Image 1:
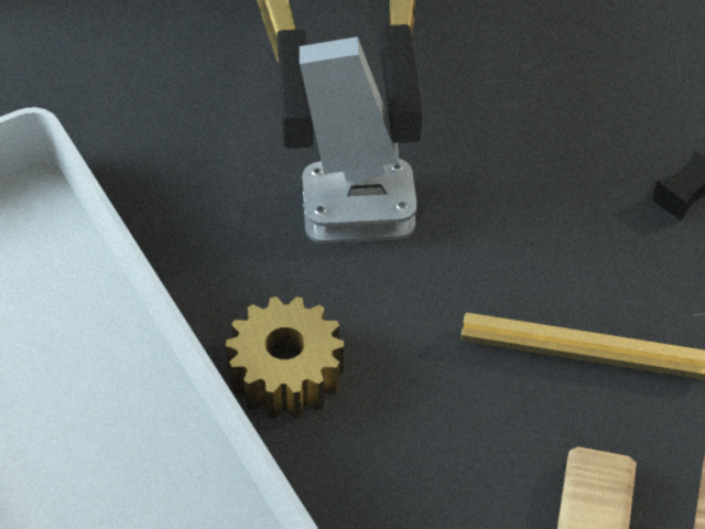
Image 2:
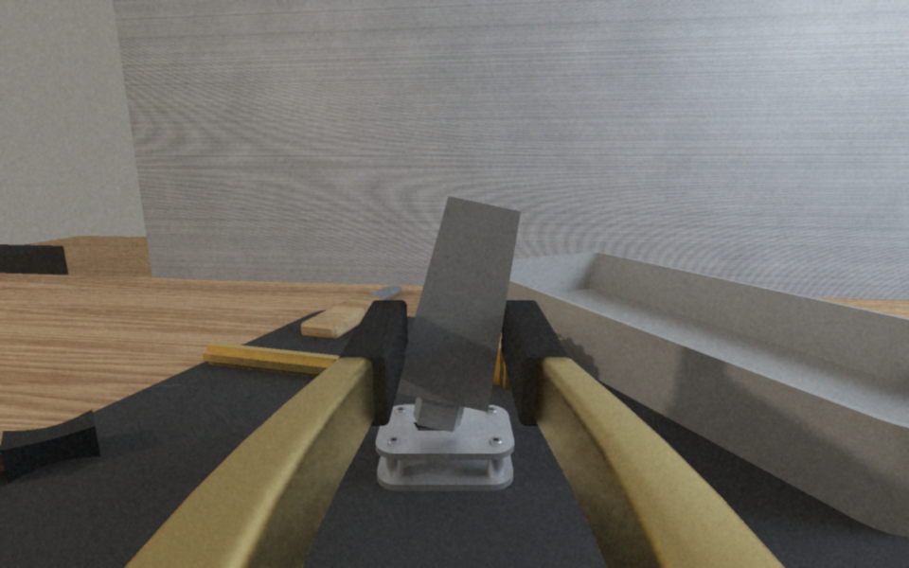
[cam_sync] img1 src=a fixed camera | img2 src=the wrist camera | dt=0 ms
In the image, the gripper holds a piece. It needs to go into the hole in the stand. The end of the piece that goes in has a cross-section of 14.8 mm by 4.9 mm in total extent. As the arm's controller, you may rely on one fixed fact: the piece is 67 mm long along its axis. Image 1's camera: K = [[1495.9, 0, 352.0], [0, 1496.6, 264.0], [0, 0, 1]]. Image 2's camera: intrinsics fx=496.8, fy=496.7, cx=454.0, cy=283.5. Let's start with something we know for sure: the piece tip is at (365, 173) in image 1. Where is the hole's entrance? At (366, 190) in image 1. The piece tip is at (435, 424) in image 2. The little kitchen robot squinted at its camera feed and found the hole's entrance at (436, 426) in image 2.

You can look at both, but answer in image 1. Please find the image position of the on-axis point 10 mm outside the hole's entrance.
(367, 172)
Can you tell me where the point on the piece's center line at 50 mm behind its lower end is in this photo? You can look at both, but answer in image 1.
(338, 84)
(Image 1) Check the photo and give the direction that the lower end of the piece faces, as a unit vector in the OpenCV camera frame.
[0.19, 0.56, 0.81]
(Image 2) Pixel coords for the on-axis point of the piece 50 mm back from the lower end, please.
(471, 263)
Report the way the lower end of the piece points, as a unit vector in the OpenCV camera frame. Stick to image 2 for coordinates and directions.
[-0.21, 0.96, 0.19]
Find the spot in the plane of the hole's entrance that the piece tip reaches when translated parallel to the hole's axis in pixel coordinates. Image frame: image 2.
(435, 434)
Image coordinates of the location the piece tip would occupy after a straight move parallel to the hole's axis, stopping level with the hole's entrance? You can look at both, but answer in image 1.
(365, 179)
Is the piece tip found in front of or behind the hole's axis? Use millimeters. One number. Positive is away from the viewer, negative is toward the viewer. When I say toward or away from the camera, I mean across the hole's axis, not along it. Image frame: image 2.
-5.1
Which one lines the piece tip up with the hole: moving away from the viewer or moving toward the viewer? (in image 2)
away
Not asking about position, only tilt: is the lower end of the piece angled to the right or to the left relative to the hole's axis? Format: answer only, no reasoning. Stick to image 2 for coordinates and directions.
left
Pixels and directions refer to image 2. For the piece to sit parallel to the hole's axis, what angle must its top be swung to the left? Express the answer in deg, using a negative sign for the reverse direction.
11.9
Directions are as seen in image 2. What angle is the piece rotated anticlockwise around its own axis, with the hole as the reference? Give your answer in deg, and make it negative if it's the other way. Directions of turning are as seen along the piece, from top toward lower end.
-2.6
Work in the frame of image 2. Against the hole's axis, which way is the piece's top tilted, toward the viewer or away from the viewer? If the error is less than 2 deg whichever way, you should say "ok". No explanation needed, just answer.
ok
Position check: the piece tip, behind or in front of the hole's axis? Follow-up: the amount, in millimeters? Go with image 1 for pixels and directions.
behind, 5.0 mm
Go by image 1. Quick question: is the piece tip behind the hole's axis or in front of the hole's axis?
behind
